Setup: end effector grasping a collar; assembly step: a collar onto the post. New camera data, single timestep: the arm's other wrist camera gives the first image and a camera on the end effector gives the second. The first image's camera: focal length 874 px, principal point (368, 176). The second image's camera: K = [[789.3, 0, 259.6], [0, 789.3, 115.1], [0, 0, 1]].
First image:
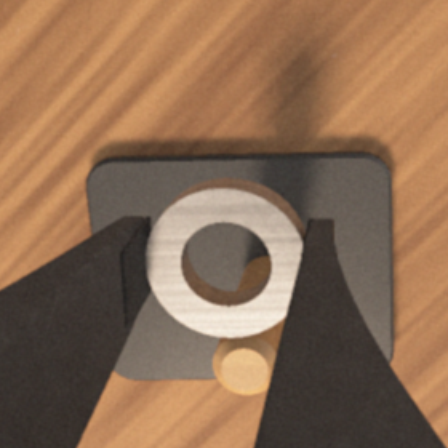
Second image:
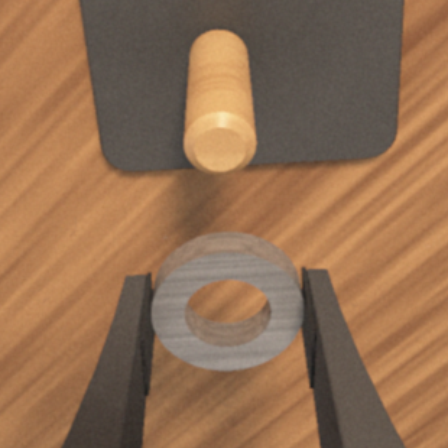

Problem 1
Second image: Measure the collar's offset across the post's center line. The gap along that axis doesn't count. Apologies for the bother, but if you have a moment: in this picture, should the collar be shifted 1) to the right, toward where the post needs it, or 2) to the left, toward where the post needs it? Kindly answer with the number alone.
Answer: 2

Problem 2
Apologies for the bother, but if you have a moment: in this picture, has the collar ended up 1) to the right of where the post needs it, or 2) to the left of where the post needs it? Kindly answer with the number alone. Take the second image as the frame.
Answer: 1

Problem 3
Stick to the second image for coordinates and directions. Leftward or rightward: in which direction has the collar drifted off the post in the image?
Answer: Rightward

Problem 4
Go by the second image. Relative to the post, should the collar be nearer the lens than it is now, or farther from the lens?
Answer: Nearer
